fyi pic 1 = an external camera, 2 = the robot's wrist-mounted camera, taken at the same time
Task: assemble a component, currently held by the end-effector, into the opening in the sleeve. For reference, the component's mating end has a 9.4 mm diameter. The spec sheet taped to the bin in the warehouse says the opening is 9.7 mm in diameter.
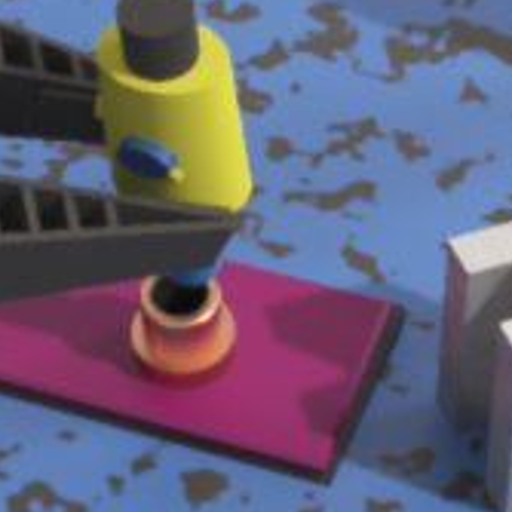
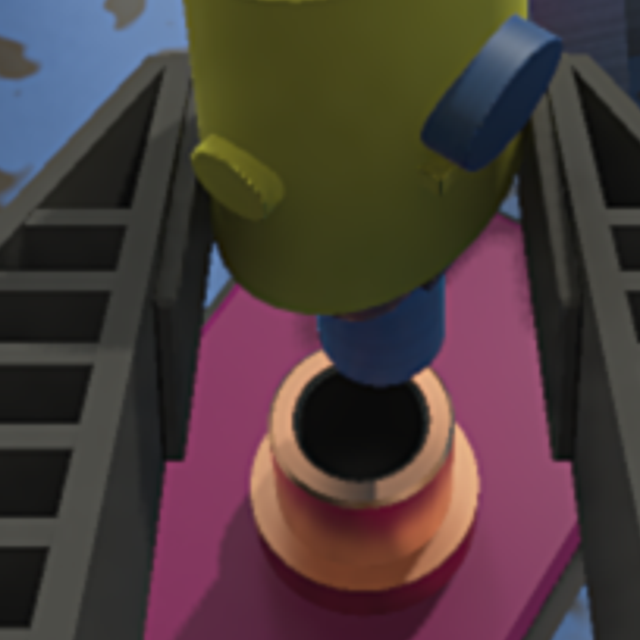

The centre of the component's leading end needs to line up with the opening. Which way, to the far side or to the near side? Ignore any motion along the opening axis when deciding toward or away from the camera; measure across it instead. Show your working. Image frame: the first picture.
The first picture: tip at [193, 265], opening at [179, 292]
The second picture: tip at [382, 330], opening at [361, 419]
Let g be the gap along the axis, d the offset away from the first picture's camera, and s the offset to the right in the first picture
s ≈ 2.8 mm
In the first picture it looks 4.4 mm out along the axis: 0.61 g + 0.79 d = 4.4
In the second picture it looks 1.9 mm across the axis (right is positive): -0.99 d + 0.17 s = 1.9
Solving: g = 9.1 mm, d = -1.4 mm
So: far side
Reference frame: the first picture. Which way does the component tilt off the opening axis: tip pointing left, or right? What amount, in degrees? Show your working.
Tip at [193, 265]
50 mm back along its center line: [164, 68]
If it were straight, that would be at [174, 70]
The difference has a component of 10.7 px left
At about 6.35 px/mm, that's 10.7 / 6.35 = 1.7 mm
Its tail end leans asin(1.7 / 50) = 2° that way, so its tip points right
So: right, 2°
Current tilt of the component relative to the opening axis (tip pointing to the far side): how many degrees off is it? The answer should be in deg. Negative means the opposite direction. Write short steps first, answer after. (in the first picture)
If it were straight, the component would be seen about 38° from end-on
It's seen about 39° from end-on
Its tail end leans 39 - 38 = 1° to the far side, so its tip points to the near side
So: -1
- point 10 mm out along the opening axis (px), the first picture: [175, 257]
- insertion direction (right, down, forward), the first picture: [0.10, 0.61, 0.79]
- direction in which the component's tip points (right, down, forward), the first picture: [0.13, 0.61, 0.78]
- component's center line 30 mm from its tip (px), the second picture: [367, 101]
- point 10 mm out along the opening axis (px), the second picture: [358, 355]
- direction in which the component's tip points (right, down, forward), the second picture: [0.04, 0.57, 0.82]
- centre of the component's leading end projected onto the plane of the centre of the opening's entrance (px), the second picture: [384, 388]
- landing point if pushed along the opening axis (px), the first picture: [196, 297]
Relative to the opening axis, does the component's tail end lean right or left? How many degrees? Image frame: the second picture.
left, 1°
